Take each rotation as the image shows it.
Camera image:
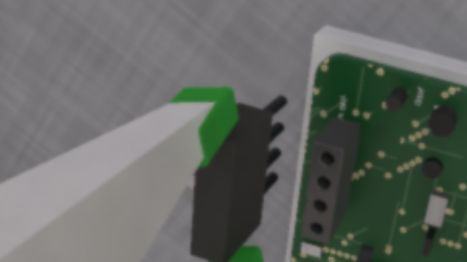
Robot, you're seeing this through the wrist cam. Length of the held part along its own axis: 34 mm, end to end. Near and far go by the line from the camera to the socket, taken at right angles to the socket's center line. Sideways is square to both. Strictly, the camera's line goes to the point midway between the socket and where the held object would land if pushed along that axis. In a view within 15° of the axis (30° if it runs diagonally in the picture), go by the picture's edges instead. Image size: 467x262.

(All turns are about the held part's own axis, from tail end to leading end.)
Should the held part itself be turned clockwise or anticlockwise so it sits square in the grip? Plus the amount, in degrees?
anticlockwise, 13°
